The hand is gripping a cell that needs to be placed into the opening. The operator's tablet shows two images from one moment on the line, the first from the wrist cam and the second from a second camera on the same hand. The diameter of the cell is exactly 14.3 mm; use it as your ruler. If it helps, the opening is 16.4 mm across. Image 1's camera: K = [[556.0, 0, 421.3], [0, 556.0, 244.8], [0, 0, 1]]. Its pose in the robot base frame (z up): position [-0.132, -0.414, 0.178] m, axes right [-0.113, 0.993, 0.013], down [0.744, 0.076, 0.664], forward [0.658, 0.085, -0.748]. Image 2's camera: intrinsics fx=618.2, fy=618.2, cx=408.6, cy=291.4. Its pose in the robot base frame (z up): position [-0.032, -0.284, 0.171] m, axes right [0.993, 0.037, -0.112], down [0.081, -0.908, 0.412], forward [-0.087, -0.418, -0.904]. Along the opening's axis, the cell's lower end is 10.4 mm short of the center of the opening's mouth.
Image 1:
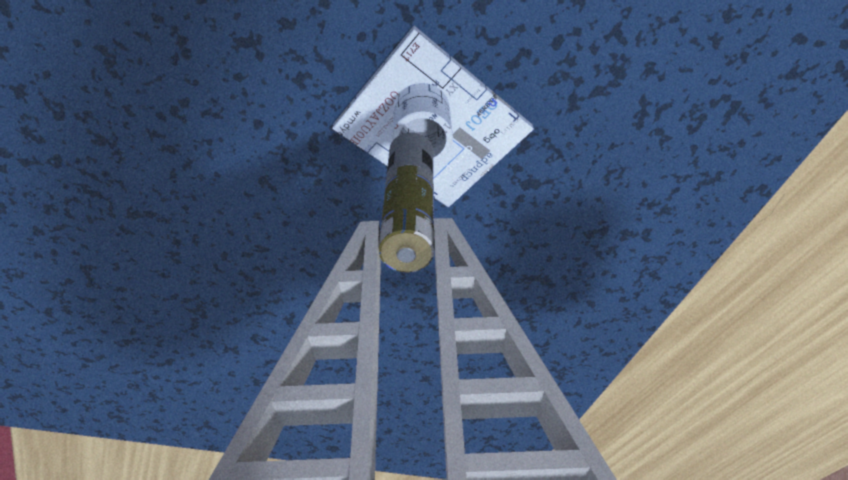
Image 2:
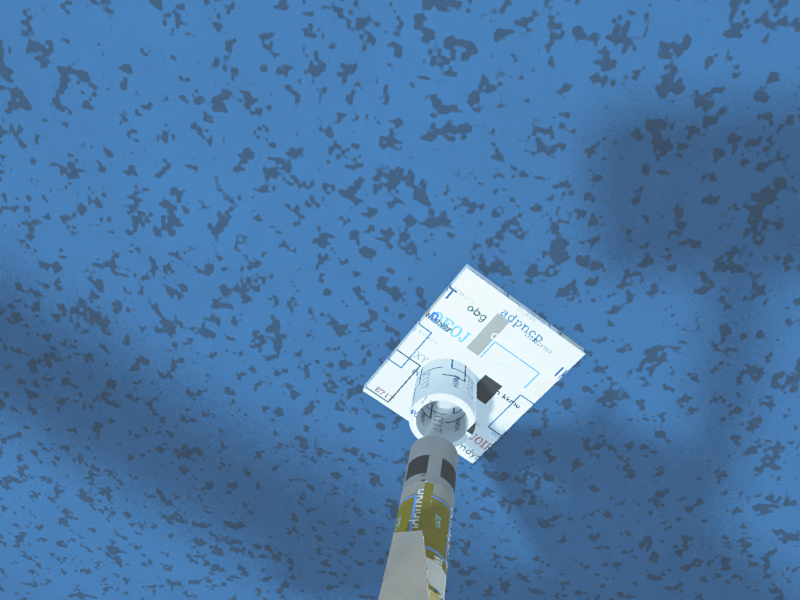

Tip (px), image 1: (411, 151)
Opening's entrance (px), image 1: (422, 139)
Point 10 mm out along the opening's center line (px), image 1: (422, 155)
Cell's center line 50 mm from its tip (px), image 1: (406, 252)
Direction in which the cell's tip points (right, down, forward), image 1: [0.01, -0.64, 0.76]
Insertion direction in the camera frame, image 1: [-0.01, -0.66, 0.75]
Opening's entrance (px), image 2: (442, 422)
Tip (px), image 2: (434, 454)
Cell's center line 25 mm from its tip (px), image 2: (424, 517)
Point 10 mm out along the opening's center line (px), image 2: (439, 443)
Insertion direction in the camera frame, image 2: [0.11, -0.41, 0.90]
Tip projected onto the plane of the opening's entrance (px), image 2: (436, 432)
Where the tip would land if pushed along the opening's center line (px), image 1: (411, 135)
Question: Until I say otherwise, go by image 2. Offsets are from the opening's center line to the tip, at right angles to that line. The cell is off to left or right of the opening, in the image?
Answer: Left
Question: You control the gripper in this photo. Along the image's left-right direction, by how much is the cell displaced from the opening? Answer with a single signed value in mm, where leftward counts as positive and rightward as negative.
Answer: +1.3 mm
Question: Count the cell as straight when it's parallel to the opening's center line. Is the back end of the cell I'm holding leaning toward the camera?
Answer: No.
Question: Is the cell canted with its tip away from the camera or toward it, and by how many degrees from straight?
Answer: Tip toward the camera, 2°
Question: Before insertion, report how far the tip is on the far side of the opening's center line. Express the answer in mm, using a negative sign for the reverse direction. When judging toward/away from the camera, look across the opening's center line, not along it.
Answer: 4.0
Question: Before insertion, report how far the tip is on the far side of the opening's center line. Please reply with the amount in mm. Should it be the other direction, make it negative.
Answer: 4.0
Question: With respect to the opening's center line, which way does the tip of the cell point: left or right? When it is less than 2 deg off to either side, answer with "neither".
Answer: neither
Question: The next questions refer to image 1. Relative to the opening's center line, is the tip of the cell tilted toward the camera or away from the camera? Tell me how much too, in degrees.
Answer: Away, 1 deg
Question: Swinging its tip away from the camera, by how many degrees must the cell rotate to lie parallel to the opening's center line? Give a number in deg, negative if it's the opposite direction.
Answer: -1
